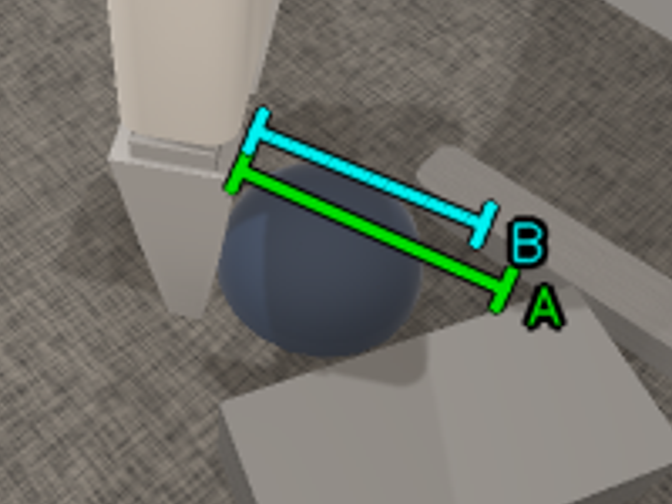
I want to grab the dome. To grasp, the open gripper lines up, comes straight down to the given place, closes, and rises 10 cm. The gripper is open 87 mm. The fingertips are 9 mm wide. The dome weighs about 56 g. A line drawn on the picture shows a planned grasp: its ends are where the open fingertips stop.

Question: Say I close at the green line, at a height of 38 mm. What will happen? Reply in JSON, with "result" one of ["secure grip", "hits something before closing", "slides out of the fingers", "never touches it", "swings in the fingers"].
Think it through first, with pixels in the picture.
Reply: Open fingertips: [239, 170] and [504, 289]
Way in: clear.
Between the pads: nothing. They close 3 mm short of it.
Answer: {"result": "never touches it"}
